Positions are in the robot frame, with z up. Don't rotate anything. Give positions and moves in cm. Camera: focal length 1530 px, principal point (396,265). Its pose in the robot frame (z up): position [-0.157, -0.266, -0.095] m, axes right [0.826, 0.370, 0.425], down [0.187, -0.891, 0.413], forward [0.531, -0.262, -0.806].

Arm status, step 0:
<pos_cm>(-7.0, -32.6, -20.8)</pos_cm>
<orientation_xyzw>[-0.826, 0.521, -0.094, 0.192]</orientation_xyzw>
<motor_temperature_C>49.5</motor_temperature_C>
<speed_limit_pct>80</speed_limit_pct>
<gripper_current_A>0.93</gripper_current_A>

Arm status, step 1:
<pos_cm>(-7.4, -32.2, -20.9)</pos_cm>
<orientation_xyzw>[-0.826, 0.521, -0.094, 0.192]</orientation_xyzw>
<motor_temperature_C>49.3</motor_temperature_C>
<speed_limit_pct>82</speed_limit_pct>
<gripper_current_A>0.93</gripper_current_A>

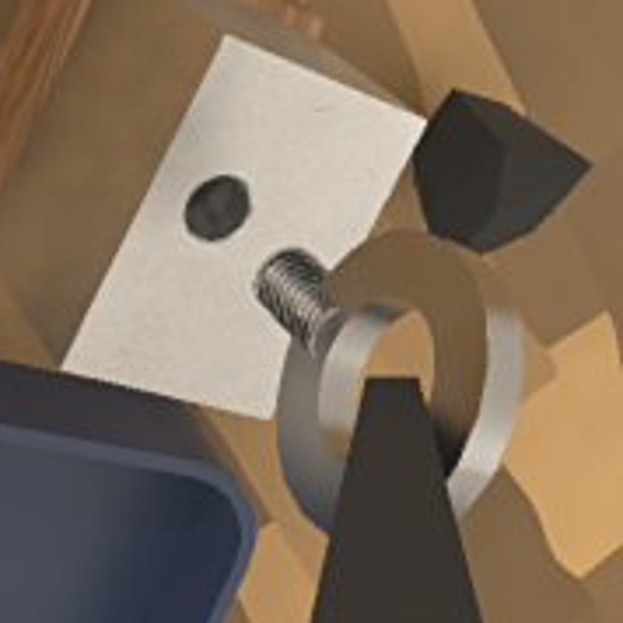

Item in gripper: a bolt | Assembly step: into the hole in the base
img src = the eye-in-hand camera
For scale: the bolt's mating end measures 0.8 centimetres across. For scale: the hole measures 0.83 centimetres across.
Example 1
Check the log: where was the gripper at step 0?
(-7.0, -32.6, -20.8)
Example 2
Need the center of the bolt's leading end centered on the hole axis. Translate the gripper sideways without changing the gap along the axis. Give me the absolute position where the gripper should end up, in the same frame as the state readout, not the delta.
(-7.4, -32.2, -20.9)
